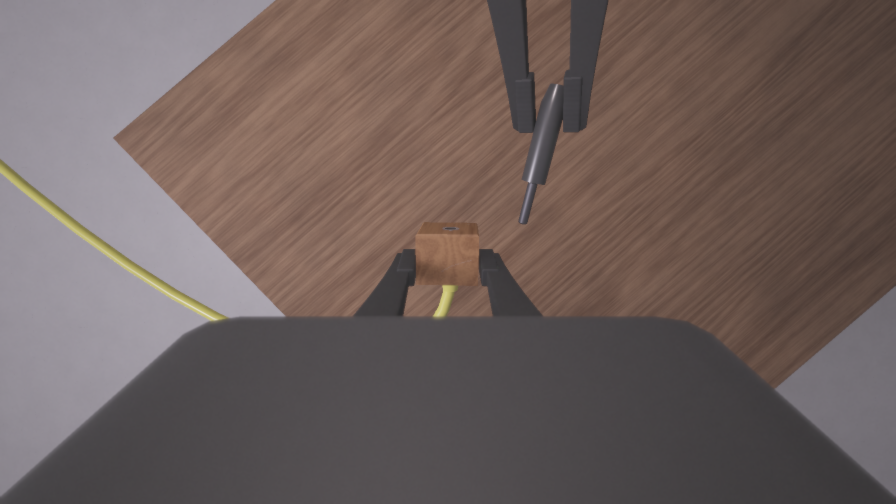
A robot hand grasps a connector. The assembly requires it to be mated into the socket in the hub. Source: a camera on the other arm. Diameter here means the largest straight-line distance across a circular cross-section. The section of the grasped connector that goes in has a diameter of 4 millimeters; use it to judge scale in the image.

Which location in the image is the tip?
(522, 223)

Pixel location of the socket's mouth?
(450, 228)

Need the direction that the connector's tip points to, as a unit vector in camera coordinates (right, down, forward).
[-0.19, 0.93, 0.30]

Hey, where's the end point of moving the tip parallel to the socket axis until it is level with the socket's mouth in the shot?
(522, 224)

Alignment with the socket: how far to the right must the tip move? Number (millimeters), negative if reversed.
-29.4

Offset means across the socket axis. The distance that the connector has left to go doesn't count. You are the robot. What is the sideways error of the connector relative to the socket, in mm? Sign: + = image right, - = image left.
+29.4 mm

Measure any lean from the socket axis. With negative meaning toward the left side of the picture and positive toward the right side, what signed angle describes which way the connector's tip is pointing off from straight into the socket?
-11°

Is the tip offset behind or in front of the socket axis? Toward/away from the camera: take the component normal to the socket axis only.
behind
